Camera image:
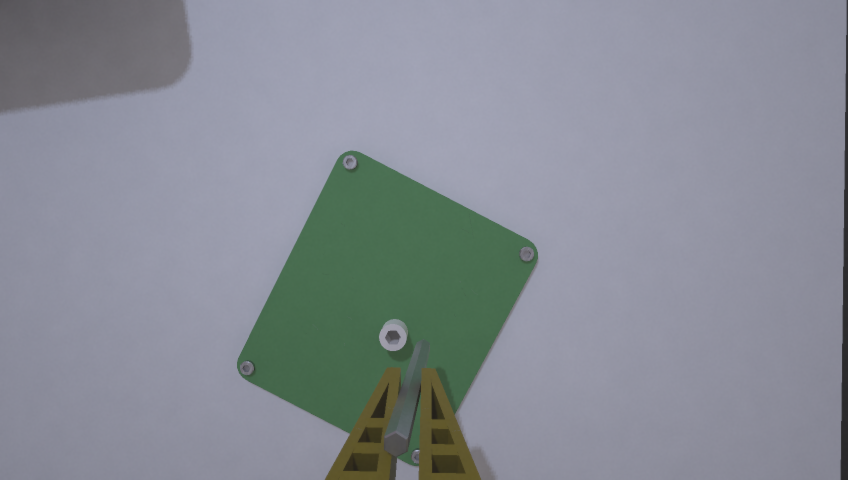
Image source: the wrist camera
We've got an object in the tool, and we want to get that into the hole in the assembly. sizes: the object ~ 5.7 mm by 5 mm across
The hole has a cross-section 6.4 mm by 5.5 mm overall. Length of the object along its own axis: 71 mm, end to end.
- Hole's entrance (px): (392, 337)
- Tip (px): (423, 346)
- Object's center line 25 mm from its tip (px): (416, 369)
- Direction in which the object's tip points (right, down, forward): [0.07, -0.03, 1.00]
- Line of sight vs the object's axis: 17 deg
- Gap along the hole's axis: 11 mm
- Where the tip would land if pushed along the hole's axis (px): (424, 337)
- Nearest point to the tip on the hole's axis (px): (389, 346)
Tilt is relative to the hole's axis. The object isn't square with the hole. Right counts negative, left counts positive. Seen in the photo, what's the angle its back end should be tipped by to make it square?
-3°
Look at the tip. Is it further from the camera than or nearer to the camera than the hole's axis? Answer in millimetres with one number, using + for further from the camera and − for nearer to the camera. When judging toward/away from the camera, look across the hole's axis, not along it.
-3
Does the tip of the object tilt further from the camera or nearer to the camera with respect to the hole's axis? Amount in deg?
1 deg further
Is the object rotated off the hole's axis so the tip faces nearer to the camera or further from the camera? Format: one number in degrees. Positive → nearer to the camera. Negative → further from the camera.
-1
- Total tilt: 3 deg
